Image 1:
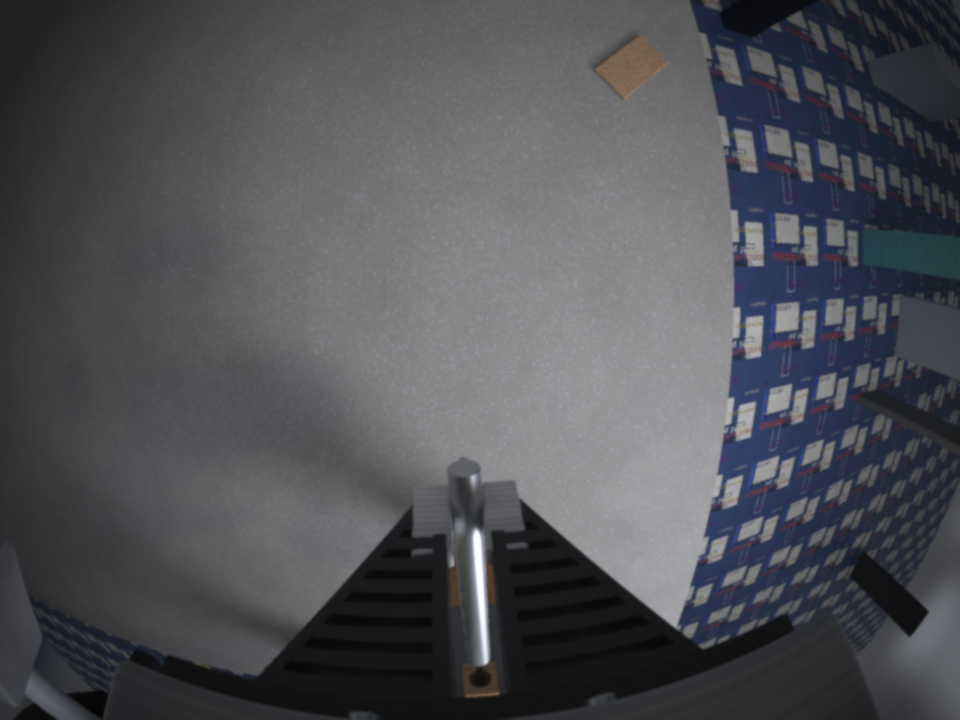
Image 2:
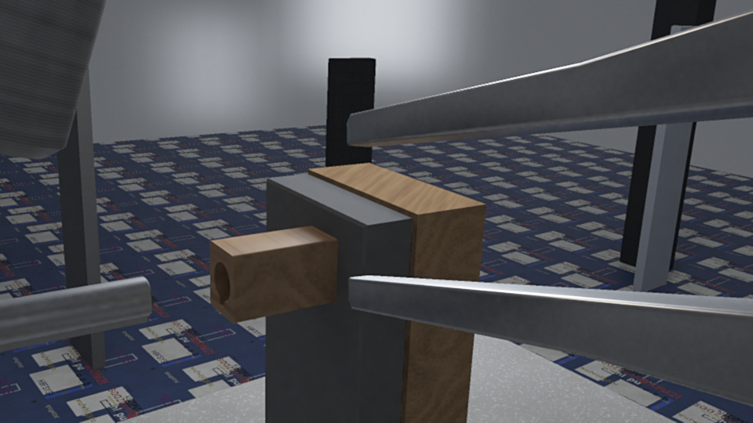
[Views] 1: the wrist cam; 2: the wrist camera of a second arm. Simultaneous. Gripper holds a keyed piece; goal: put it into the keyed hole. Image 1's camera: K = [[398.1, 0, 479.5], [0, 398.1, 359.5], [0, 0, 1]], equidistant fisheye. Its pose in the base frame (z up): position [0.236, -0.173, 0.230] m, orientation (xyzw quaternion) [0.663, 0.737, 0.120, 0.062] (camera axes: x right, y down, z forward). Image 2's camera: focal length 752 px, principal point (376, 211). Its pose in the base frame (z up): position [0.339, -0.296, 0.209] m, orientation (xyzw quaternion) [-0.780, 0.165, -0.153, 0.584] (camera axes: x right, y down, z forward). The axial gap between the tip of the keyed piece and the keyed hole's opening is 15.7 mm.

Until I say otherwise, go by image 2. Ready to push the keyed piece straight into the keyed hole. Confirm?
Yes. It's lined up and straight, so slide it straight in.
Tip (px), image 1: (478, 657)
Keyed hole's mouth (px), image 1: (480, 678)
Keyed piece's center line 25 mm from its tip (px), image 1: (475, 616)
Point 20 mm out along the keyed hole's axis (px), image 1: (478, 651)
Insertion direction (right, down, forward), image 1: [0.04, 0.96, 0.26]
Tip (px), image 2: (146, 295)
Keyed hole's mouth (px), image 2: (221, 281)
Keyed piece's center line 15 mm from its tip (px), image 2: (66, 310)
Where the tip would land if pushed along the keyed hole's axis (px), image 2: (221, 282)
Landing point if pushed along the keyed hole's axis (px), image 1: (480, 677)
